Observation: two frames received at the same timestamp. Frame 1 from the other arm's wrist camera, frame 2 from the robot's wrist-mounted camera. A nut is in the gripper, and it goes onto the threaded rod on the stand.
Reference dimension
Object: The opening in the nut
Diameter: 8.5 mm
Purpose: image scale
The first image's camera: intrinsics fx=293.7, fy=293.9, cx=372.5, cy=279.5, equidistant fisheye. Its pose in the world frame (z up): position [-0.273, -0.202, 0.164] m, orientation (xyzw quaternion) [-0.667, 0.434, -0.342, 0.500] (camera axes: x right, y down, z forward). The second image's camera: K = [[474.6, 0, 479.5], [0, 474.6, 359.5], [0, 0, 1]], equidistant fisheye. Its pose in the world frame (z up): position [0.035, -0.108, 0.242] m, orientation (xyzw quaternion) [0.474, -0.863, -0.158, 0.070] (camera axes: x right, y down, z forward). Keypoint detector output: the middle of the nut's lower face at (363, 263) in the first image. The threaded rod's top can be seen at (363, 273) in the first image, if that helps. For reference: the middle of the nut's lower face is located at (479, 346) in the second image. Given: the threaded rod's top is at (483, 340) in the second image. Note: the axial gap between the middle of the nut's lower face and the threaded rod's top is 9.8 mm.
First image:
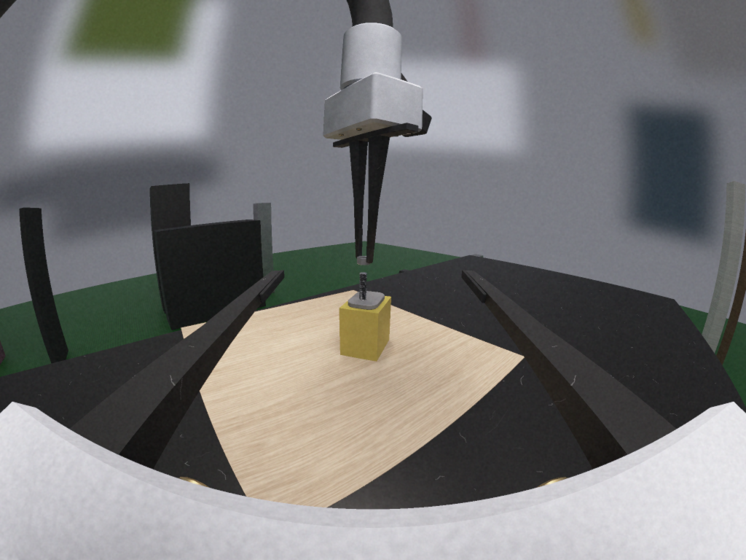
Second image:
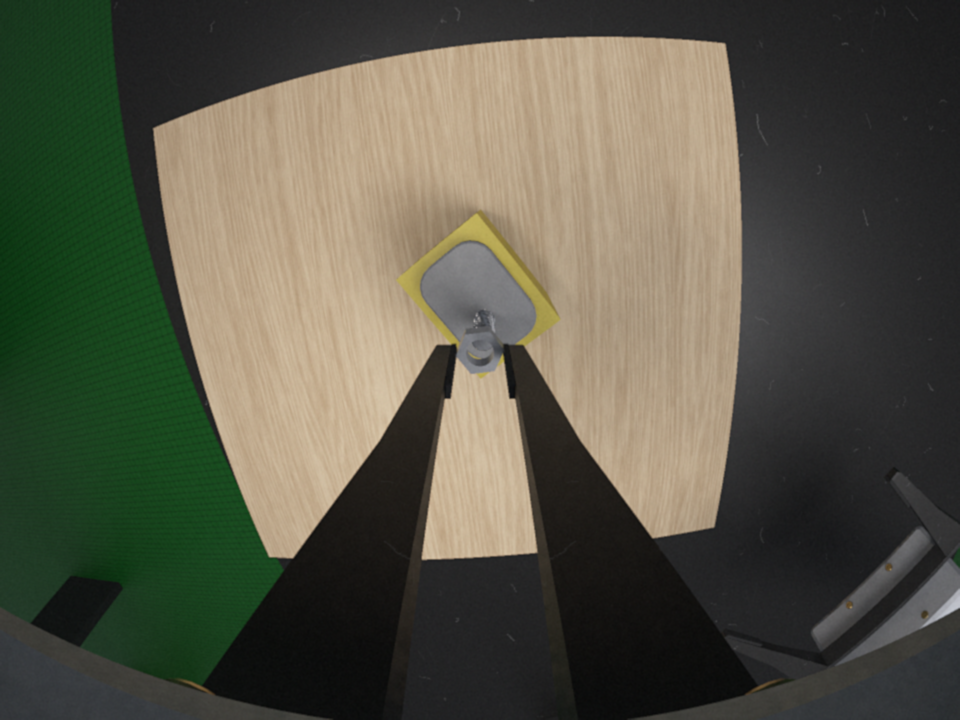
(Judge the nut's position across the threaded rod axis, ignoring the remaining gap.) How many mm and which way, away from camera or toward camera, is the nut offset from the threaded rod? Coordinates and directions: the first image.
1 mm away from the camera.

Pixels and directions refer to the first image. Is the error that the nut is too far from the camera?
Yes
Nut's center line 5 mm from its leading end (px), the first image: (364, 258)
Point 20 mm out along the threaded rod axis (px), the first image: (363, 254)
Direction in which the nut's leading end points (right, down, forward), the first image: [-0.04, 0.95, 0.30]
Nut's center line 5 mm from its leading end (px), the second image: (480, 351)
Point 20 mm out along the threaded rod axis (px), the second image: (481, 360)
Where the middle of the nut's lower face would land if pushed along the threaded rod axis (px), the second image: (480, 337)
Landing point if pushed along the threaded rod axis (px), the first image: (363, 272)
